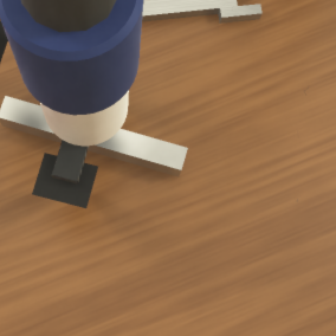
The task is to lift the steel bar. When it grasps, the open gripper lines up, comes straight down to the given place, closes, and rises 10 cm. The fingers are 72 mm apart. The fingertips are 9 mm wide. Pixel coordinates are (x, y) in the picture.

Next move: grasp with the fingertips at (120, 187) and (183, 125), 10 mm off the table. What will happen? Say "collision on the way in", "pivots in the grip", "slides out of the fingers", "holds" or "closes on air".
pivots in the grip
